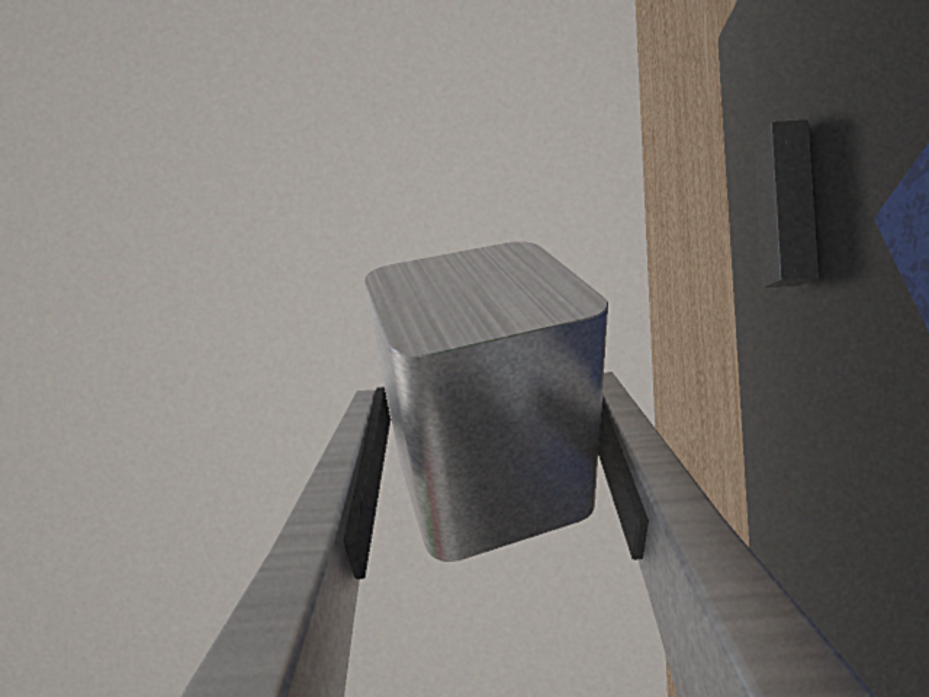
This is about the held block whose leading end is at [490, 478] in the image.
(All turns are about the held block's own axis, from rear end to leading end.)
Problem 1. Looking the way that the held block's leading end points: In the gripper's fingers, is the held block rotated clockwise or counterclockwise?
counterclockwise

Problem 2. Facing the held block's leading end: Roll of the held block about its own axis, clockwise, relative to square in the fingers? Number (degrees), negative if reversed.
+16

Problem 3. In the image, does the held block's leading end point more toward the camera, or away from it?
away

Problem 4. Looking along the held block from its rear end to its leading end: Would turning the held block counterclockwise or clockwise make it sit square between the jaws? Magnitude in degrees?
16° clockwise
